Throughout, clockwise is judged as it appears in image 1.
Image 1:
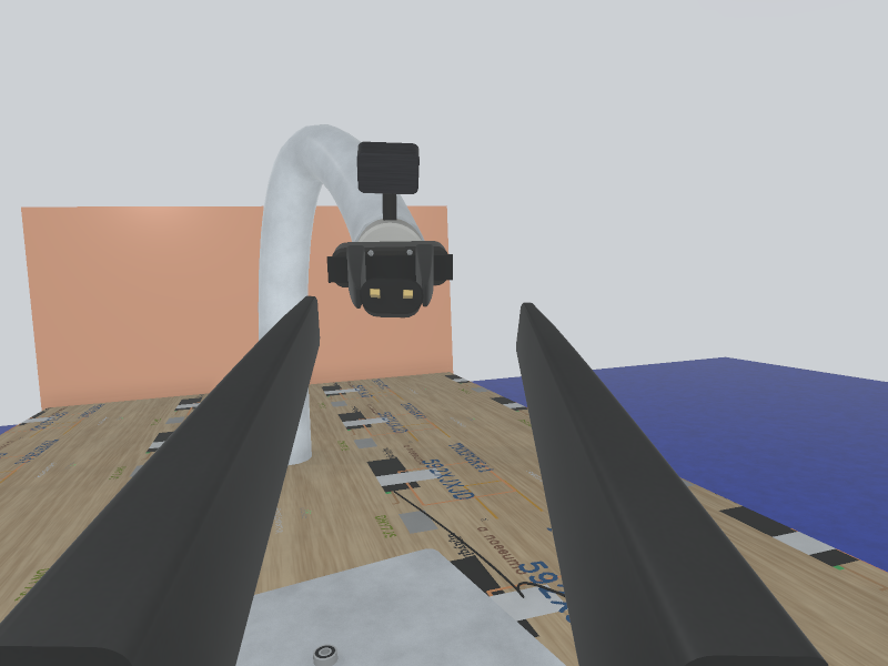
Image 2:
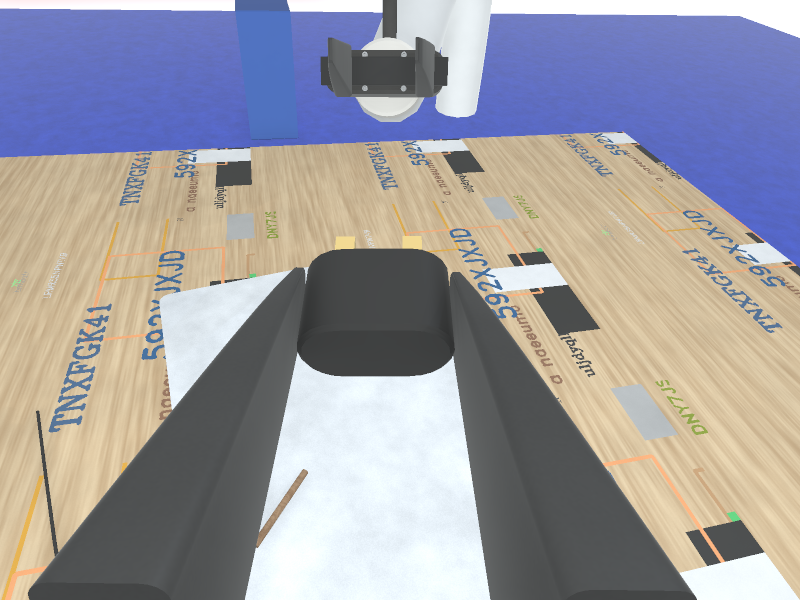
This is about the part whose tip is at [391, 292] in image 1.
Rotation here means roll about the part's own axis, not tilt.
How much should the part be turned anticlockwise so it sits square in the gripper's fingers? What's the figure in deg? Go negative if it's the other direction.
+3.2
